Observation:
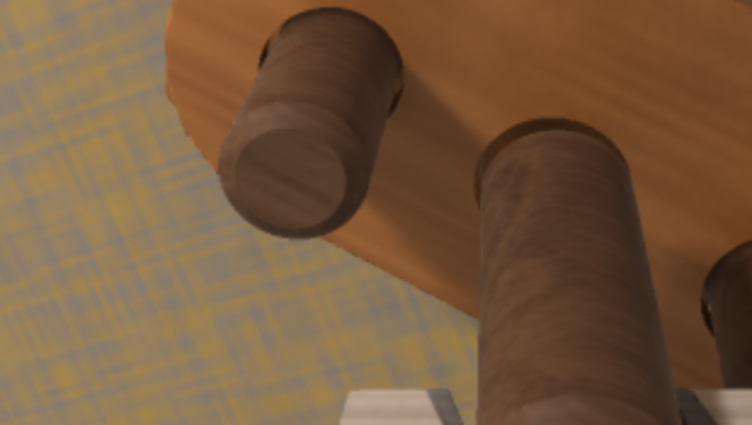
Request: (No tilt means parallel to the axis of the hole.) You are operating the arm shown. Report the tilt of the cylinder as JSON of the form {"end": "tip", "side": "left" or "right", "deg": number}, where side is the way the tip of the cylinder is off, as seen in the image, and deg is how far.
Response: {"end": "tip", "side": "left", "deg": 2}
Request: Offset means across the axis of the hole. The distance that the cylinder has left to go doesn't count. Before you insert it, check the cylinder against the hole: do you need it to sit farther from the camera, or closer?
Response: Farther
